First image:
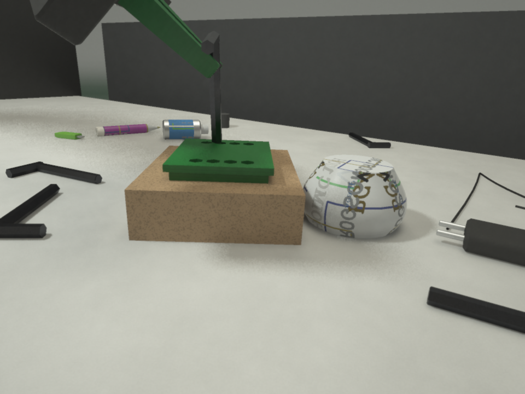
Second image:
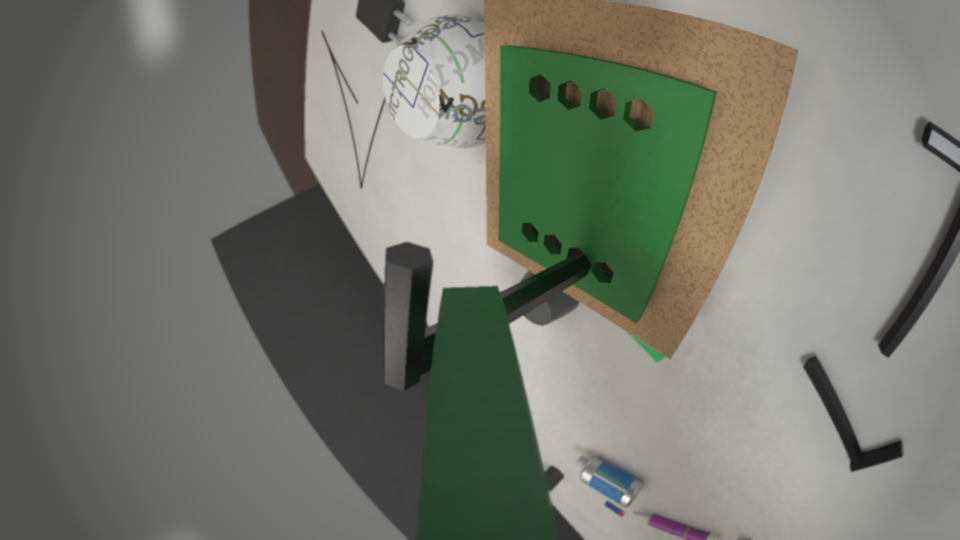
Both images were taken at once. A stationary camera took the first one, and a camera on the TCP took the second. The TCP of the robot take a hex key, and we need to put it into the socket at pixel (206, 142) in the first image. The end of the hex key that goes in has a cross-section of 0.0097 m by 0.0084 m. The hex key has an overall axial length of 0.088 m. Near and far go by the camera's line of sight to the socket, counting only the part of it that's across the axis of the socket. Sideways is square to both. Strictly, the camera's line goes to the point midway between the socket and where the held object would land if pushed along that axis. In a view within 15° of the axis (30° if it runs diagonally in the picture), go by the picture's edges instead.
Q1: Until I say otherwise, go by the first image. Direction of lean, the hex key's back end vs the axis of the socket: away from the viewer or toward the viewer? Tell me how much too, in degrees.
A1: Toward, 14 degrees
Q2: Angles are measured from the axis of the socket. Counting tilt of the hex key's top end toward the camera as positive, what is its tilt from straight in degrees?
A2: 14°
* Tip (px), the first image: (216, 141)
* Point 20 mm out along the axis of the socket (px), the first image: (206, 119)
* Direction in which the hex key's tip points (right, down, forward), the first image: [-0.04, 0.83, 0.56]
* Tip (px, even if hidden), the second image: (581, 264)
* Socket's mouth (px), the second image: (602, 272)
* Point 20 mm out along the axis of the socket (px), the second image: (573, 300)
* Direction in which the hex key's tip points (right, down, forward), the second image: [0.69, -0.28, 0.66]
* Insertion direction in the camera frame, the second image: [0.72, -0.47, 0.51]
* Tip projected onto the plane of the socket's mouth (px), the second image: (583, 262)
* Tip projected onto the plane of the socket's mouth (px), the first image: (216, 142)
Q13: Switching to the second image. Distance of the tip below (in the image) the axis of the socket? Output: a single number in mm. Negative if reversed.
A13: -7.8
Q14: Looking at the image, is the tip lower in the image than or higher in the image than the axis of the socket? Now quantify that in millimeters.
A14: Higher, 7.8 mm
